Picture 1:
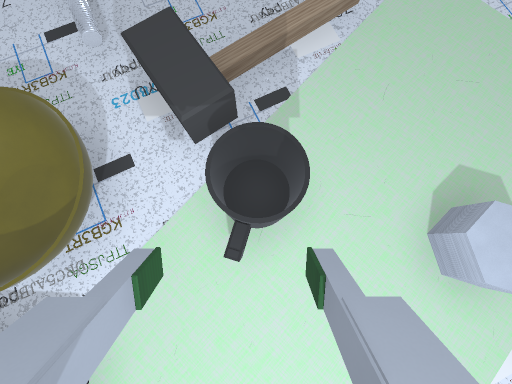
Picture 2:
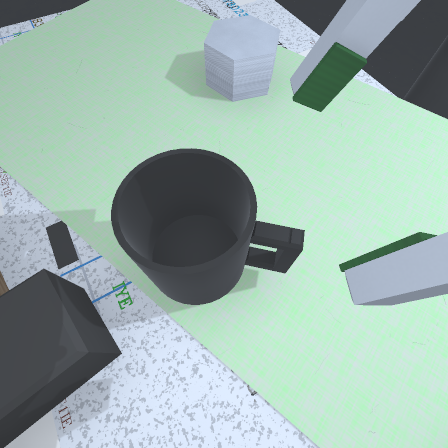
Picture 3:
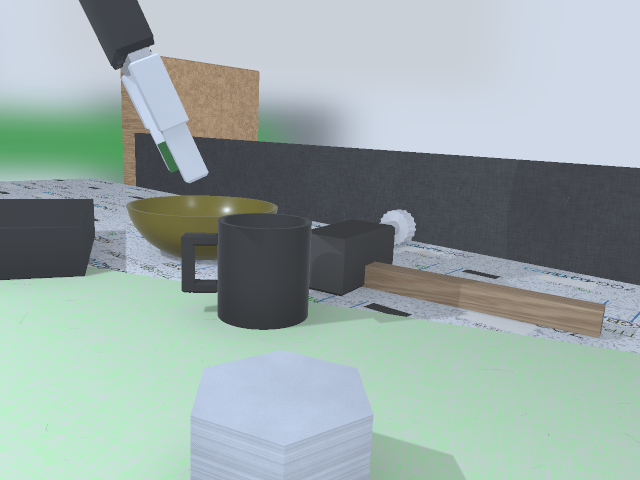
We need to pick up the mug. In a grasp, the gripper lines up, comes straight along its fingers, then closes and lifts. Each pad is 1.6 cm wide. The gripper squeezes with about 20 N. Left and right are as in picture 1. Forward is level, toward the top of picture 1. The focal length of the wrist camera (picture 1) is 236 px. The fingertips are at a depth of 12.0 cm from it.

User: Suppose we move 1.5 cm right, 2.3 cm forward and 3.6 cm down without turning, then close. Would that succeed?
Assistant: No.

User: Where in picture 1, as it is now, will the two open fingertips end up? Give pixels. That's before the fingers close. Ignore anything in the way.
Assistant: (207, 221) and (314, 221)

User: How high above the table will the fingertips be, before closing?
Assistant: 7.7 cm
